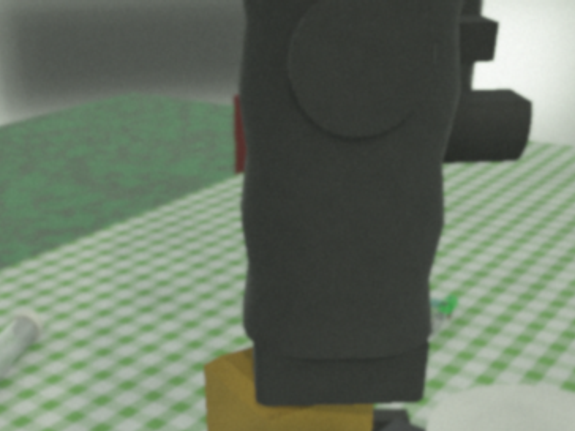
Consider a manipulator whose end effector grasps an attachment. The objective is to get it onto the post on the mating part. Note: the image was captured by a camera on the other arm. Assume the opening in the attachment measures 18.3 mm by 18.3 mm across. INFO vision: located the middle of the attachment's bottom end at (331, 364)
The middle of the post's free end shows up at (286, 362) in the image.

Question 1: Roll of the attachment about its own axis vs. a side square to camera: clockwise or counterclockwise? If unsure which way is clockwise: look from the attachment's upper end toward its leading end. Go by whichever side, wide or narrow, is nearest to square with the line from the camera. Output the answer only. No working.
Counterclockwise

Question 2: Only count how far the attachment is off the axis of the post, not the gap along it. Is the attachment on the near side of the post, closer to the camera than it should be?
Yes

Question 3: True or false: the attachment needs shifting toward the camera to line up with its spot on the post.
False

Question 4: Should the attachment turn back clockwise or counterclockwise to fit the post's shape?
counterclockwise

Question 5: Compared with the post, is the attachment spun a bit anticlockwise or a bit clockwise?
clockwise

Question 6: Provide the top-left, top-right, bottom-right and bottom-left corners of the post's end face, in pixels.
(221, 355), (300, 332), (355, 370), (271, 398)

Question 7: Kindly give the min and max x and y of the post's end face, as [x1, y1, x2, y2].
[221, 332, 355, 398]

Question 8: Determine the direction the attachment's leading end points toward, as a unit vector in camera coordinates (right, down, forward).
[0.04, 0.86, 0.51]

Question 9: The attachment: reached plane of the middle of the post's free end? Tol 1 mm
Yes

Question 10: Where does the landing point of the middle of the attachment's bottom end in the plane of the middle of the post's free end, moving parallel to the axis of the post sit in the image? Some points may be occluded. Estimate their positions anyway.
(330, 366)

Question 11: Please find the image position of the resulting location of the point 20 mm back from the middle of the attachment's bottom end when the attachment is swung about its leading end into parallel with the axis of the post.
(337, 230)
